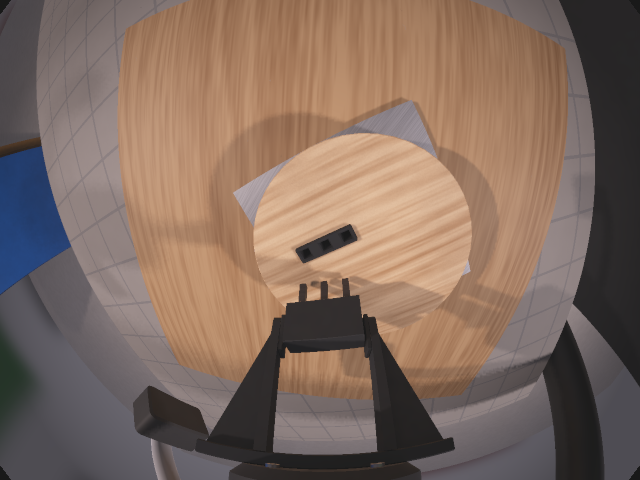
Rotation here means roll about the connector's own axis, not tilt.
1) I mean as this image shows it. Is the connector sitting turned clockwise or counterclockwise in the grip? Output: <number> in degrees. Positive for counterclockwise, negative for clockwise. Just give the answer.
10
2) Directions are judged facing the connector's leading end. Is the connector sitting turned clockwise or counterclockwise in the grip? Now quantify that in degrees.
10° clockwise
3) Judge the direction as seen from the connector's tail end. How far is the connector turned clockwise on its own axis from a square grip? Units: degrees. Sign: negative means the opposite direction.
-10
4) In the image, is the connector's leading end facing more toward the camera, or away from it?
Away
